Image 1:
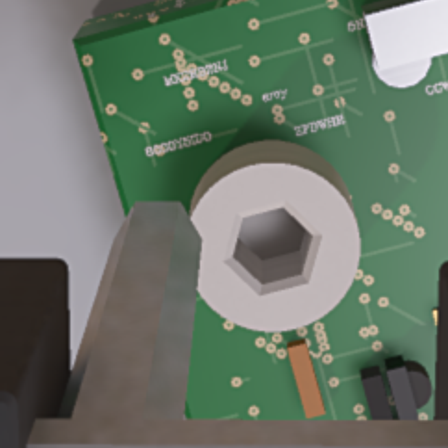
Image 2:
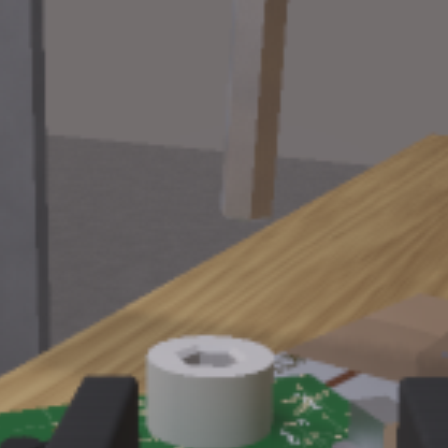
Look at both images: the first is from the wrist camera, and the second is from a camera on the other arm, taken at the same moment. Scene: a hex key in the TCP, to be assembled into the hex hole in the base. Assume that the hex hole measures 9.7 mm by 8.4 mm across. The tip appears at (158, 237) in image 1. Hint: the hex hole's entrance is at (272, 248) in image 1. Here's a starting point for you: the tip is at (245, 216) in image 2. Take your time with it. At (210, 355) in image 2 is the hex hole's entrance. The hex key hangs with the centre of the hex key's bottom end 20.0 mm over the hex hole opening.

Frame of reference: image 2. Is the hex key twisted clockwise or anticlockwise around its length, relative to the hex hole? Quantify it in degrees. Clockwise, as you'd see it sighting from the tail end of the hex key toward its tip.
Clockwise, 16°

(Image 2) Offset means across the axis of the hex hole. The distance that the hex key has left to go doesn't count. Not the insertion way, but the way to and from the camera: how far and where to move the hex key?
13 mm closer to the camera

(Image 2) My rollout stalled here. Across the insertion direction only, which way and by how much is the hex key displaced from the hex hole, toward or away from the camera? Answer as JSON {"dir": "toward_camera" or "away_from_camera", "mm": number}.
{"dir": "away_from_camera", "mm": 13}

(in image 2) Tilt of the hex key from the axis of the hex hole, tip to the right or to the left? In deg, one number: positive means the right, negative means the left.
-2
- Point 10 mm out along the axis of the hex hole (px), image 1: (273, 273)
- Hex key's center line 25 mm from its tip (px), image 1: (143, 306)
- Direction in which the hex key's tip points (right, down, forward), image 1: [0.00, -0.22, 0.98]
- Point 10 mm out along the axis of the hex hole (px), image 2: (212, 295)
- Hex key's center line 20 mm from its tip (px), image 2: (253, 93)
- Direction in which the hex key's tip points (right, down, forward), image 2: [-0.07, 0.95, 0.31]
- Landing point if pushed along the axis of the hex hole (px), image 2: (242, 331)
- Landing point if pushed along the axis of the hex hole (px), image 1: (168, 190)

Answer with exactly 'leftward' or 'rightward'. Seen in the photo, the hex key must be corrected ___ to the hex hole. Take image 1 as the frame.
rightward

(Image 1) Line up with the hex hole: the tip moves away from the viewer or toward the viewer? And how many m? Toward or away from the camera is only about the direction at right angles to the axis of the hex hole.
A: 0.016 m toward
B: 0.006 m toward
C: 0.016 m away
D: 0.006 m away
D
